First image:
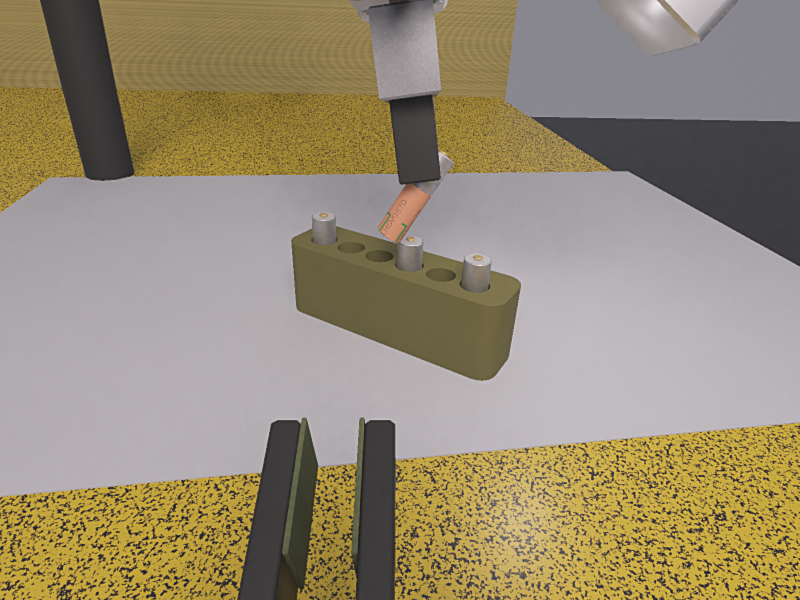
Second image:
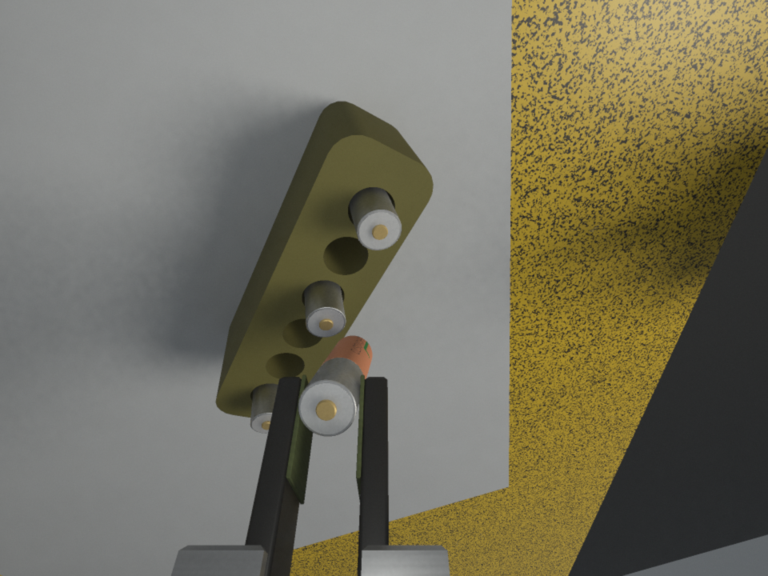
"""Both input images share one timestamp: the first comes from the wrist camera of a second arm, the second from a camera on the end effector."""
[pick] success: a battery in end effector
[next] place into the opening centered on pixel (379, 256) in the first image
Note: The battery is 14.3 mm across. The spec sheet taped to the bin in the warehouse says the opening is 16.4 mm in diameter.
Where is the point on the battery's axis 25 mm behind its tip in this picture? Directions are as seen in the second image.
(342, 376)

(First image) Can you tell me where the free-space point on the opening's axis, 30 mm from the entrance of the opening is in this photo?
(380, 206)

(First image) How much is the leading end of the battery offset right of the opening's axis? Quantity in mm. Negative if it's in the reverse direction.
+4.5

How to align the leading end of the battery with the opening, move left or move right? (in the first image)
Left

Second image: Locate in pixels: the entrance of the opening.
(303, 333)

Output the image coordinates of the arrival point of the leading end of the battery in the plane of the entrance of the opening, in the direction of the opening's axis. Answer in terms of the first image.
(387, 270)

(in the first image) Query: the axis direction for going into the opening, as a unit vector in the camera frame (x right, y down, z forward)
[-0.03, 0.86, 0.50]

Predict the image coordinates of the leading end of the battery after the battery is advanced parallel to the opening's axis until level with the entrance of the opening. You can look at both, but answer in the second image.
(346, 317)

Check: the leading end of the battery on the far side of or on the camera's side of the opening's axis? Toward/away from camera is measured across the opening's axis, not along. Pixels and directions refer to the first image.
Camera's side

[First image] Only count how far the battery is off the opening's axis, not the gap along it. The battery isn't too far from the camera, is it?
No, it isn't.

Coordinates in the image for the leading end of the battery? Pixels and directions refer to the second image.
(353, 354)

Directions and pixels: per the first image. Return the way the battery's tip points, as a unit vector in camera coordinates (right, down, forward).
[-0.56, 0.79, 0.25]

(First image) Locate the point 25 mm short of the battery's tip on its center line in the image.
(414, 196)

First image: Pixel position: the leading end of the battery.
(388, 235)

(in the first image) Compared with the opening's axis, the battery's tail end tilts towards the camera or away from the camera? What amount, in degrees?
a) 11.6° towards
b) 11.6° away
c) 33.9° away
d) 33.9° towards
b

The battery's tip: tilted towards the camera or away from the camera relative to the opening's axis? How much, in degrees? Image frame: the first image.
11.6° towards

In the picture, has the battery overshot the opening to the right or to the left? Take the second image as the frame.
It has overshot to the right.

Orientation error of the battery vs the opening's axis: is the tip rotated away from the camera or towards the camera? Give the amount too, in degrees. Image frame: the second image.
32.0° away

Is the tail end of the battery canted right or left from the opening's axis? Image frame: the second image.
Left
